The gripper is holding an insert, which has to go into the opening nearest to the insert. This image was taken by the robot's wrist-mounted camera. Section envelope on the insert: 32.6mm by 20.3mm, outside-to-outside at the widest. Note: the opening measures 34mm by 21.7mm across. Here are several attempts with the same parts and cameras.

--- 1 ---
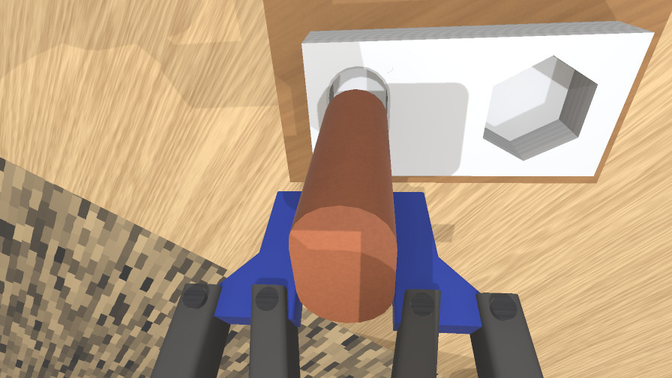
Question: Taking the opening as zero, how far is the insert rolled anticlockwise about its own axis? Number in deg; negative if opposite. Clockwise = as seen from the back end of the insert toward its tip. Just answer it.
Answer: 0
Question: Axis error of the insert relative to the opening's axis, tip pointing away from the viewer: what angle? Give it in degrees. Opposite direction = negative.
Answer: 0
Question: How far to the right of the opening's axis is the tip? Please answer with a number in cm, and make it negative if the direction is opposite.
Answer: 0.00
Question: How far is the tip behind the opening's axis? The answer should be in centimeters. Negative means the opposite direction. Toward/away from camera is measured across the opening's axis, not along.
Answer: 0.00
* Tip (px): (356, 137)
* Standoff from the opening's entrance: 1.91 cm

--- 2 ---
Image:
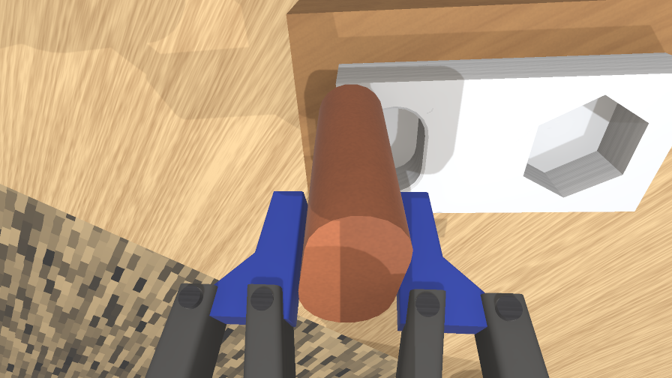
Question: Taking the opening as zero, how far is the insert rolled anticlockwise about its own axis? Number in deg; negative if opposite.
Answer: -12
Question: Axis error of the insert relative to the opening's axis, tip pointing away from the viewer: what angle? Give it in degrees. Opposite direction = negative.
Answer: -2
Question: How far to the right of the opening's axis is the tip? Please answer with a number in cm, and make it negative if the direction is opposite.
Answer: -1.50
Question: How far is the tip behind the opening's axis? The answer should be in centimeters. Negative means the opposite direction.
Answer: -1.19
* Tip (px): (347, 131)
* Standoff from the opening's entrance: 0.37 cm

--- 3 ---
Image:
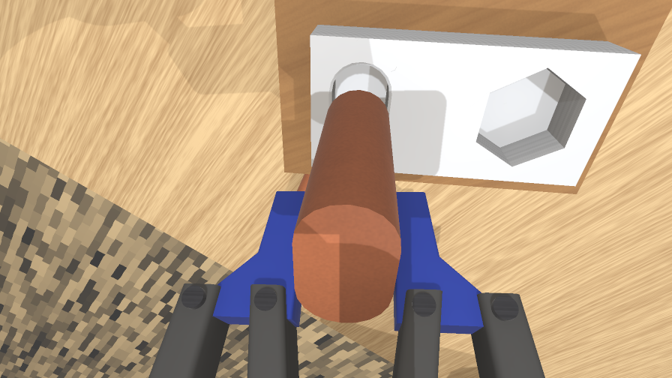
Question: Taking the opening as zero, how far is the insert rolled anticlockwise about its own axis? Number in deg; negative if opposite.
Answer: 0
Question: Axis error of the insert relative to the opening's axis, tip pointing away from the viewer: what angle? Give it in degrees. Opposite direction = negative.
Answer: 0
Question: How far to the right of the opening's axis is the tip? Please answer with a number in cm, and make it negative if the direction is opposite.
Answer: -0.01
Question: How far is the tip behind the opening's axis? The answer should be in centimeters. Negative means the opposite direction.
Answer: 0.06
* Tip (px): (356, 138)
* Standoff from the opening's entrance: 2.37 cm

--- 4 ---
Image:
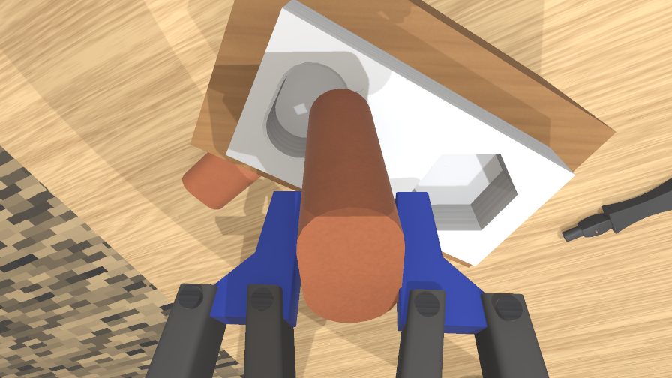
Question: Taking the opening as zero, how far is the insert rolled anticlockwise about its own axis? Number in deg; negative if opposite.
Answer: 30
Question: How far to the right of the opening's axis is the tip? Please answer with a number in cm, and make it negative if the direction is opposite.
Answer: 1.30
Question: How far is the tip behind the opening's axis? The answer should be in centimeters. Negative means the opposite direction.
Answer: 0.36
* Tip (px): (341, 136)
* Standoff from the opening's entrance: 0.17 cm

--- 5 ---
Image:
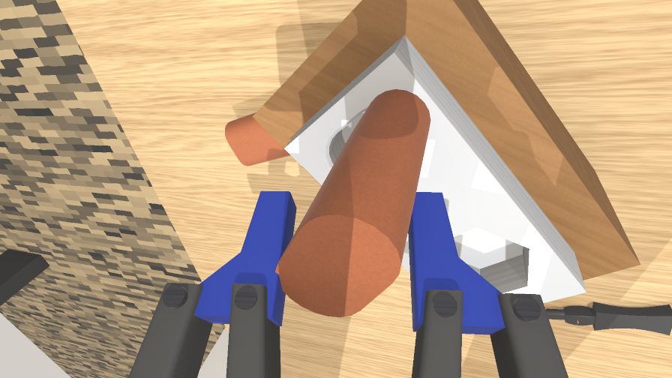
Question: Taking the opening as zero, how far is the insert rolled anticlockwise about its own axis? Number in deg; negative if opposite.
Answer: 18
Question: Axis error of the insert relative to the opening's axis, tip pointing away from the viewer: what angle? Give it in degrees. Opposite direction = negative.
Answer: 0
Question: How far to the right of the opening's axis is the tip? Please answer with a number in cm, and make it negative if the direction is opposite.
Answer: 0.35
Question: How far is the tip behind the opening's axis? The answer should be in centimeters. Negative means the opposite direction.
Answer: -0.70
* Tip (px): (387, 135)
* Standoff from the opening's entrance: 0.01 cm

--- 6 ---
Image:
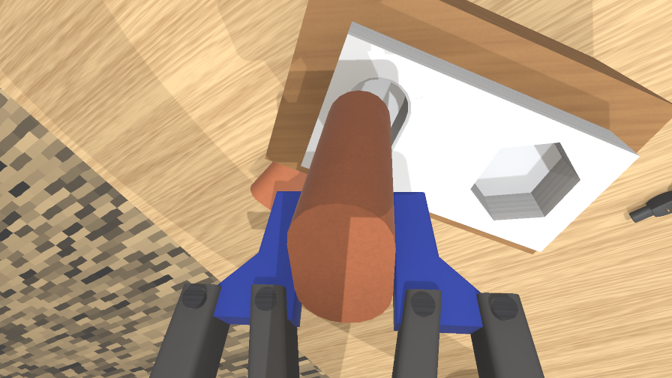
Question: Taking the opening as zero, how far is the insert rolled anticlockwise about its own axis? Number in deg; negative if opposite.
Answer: 23
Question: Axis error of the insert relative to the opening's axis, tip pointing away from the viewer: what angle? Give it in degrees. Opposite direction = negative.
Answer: 2
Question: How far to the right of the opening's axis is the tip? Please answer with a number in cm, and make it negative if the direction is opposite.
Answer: -0.35
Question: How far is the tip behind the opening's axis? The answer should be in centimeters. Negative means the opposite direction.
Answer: -0.10
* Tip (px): (359, 138)
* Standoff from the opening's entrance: 1.31 cm

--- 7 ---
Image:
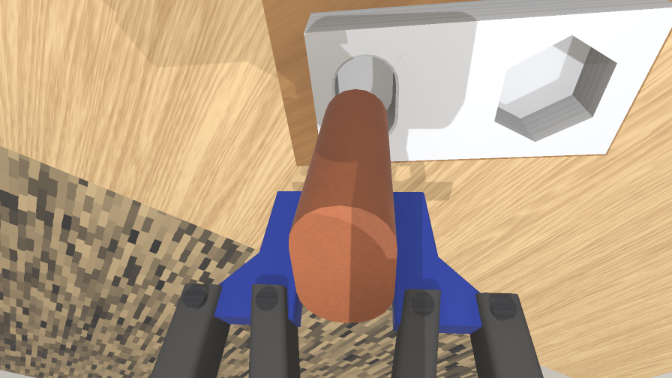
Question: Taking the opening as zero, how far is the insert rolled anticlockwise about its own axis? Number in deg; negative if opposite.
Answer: -2
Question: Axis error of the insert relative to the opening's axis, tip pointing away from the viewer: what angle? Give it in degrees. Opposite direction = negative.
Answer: 8
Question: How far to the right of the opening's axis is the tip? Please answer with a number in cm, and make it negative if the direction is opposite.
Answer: -0.32
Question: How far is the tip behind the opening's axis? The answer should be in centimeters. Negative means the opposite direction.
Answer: 0.28
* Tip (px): (356, 137)
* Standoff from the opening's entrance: 1.77 cm

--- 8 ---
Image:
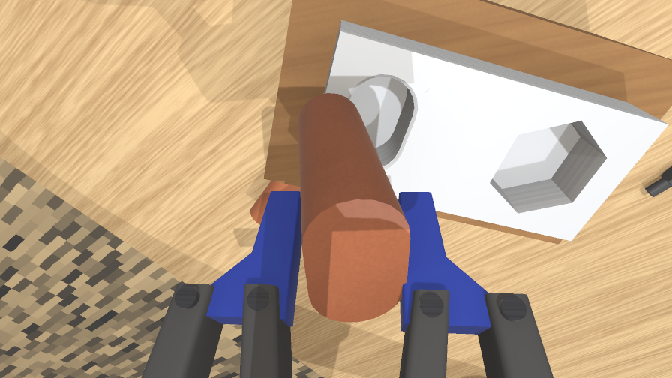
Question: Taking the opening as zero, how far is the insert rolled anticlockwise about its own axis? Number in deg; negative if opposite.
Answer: 17
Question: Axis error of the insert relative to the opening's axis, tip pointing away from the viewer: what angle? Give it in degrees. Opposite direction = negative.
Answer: 1
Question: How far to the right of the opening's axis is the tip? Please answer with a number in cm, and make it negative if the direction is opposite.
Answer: -1.51
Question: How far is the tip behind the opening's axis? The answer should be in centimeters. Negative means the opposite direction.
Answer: 0.29
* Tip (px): (330, 141)
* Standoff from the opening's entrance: 0.27 cm
